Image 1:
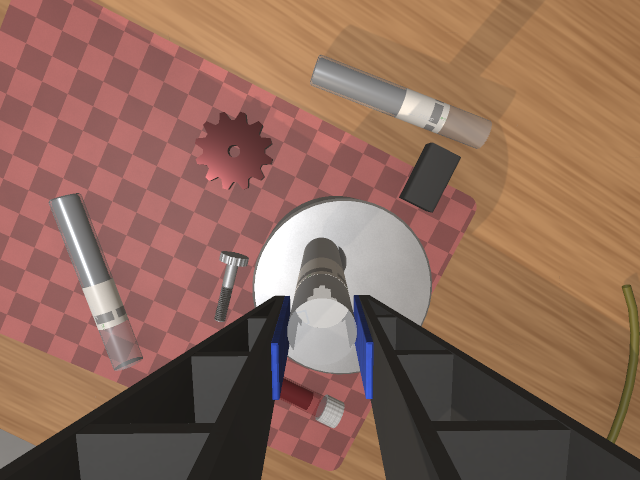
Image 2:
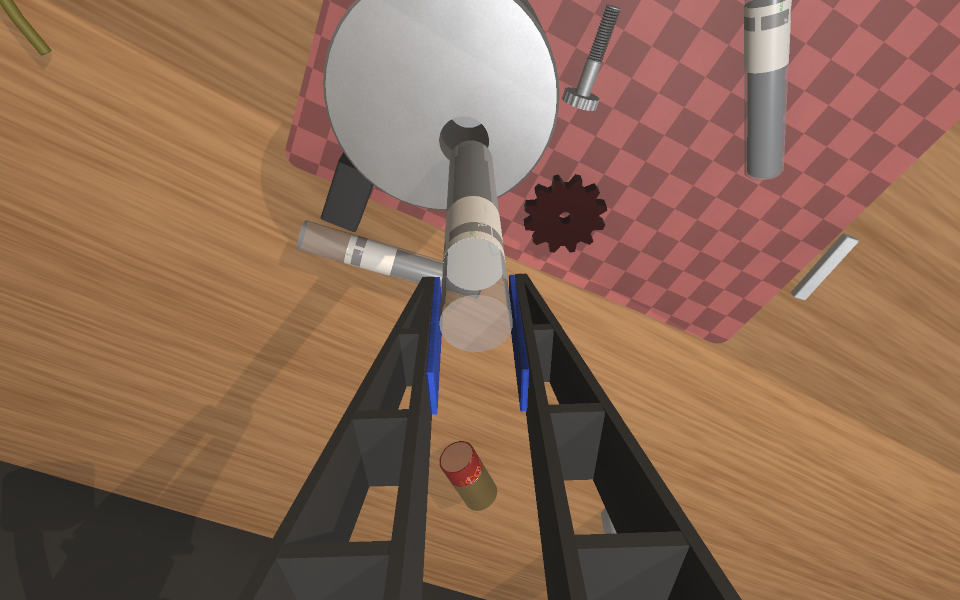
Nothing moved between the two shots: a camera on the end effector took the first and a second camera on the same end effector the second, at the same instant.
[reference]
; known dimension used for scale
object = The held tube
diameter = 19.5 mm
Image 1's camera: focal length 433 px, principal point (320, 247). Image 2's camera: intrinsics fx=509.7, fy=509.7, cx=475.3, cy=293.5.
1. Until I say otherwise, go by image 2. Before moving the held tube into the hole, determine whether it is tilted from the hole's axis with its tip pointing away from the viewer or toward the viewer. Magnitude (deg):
away, 1.6°
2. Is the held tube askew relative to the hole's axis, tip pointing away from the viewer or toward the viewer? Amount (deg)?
away, 1.6°
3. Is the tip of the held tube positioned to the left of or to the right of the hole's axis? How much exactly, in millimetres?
right, 4.1 mm
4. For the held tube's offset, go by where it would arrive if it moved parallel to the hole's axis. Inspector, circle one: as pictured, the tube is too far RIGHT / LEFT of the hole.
Right
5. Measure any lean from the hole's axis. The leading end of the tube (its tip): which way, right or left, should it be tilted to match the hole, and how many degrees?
Right, 2.5°
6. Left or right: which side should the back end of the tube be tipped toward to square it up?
Left
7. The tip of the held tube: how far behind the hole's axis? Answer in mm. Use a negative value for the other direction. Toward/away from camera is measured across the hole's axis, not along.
+5.2
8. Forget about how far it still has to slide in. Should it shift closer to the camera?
Yes
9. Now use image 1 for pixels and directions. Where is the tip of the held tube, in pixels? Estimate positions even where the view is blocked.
(321, 254)
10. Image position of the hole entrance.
(326, 262)
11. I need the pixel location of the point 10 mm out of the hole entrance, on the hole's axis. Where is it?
(327, 265)
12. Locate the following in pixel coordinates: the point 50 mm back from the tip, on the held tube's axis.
(321, 275)
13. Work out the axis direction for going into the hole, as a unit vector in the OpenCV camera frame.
[-0.05, -0.14, 0.99]
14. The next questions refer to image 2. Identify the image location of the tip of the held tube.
(470, 160)
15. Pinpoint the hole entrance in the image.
(464, 141)
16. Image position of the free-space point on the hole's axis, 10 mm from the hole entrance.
(463, 149)
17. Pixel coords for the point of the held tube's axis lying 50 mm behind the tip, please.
(472, 209)
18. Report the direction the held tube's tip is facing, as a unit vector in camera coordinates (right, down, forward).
[-0.02, -0.58, 0.82]
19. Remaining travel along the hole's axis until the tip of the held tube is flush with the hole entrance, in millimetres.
8.9 mm
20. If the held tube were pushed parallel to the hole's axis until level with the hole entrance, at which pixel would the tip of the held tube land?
(471, 153)
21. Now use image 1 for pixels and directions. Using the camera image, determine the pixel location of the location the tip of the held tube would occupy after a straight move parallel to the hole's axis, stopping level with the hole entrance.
(320, 252)
